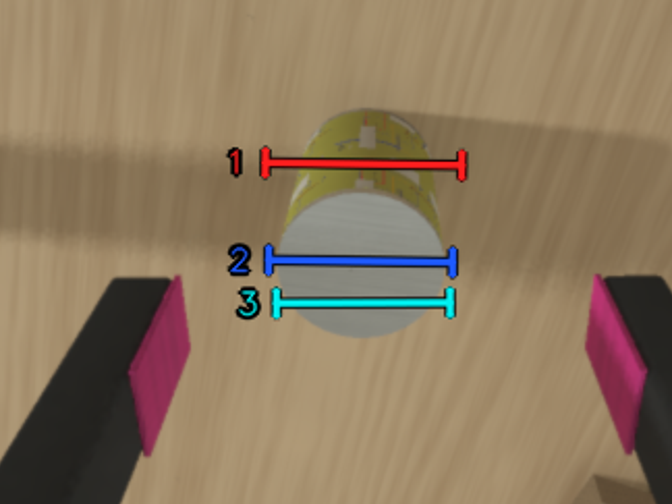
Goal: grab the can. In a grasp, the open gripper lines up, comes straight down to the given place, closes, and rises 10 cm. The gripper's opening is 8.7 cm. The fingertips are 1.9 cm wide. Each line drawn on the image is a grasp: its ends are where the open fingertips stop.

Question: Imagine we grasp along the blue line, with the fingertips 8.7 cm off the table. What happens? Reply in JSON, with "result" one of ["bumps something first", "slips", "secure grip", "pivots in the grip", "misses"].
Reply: {"result": "secure grip"}
